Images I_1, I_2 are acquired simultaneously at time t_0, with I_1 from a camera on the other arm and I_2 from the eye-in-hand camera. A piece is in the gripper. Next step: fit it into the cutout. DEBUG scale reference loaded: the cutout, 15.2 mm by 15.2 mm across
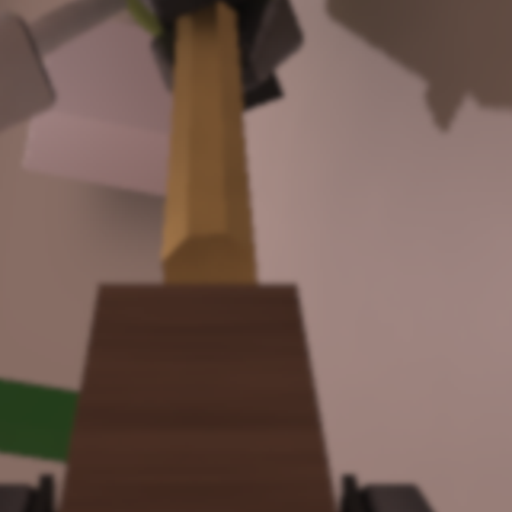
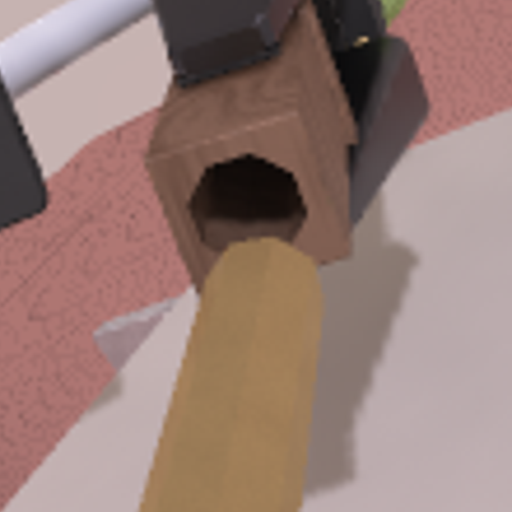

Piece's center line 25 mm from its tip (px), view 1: [209, 182]

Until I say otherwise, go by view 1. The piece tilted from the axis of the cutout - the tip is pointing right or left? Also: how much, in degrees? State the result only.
0.3 degrees left

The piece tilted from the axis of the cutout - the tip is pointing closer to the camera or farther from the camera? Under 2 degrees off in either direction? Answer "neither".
Farther

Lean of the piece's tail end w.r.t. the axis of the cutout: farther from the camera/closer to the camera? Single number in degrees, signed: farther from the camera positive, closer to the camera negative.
-3.3
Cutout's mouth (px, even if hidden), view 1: [197, 364]
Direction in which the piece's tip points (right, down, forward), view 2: [0.17, -0.34, 0.93]
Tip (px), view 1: [210, 274]
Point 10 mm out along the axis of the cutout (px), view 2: [243, 239]
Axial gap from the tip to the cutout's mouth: 23.1 mm

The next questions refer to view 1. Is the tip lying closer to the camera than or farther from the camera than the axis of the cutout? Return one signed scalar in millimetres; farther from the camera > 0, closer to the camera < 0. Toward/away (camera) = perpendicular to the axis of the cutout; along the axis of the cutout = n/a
2.9
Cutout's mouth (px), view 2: [247, 209]
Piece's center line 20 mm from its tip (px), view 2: [247, 375]
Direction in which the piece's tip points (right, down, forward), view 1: [-0.01, 0.35, -0.94]
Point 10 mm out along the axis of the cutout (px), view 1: [197, 313]
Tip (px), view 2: [264, 289]
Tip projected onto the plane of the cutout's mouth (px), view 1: [213, 385]
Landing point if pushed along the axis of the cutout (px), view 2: [271, 215]
